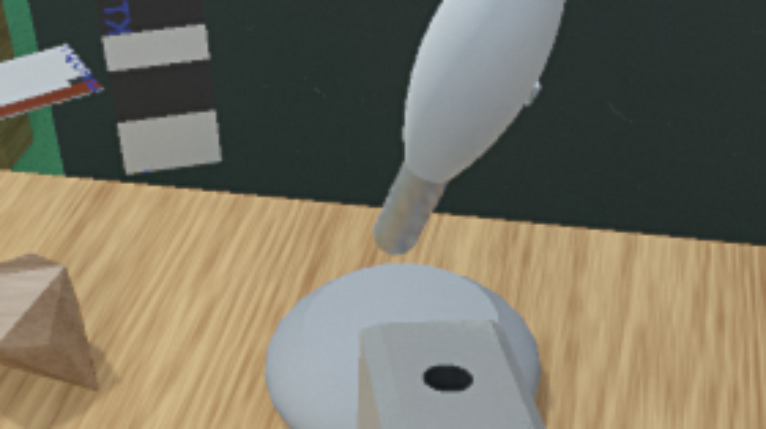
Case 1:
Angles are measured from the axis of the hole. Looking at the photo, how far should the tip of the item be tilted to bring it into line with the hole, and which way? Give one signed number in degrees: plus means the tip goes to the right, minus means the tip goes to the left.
19°

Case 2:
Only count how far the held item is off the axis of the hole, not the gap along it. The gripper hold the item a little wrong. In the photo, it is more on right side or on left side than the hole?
Left side

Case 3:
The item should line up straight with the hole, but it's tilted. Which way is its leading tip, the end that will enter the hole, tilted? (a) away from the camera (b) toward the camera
a

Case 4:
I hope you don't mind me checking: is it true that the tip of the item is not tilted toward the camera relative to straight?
Yes

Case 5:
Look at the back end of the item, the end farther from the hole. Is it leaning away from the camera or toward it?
Toward it

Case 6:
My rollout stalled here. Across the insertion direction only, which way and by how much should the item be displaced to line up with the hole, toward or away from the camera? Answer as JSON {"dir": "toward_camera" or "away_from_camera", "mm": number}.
{"dir": "toward_camera", "mm": 6.8}

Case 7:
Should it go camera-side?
Yes.

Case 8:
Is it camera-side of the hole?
No.
